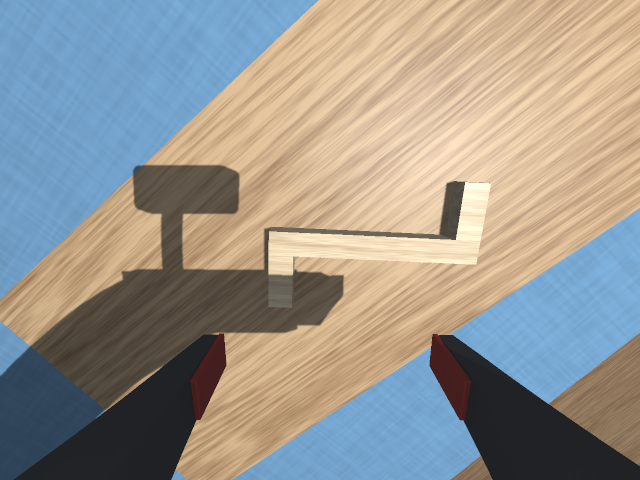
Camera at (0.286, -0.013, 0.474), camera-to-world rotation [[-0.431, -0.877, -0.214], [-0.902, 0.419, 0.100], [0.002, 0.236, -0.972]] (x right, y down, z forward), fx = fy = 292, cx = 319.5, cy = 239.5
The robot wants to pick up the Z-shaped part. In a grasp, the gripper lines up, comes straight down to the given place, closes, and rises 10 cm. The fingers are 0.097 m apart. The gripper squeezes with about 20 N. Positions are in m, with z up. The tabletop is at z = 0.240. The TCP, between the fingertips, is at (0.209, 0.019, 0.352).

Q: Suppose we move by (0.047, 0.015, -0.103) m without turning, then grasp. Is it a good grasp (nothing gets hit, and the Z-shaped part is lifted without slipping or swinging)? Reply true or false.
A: false

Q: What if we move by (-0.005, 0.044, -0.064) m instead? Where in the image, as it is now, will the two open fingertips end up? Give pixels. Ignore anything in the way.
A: (202, 324) and (340, 325)

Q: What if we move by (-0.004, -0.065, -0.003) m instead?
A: (353, 297) and (562, 298)

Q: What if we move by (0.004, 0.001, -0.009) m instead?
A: (225, 333) and (418, 333)

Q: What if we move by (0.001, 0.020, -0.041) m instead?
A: (217, 320) and (375, 321)
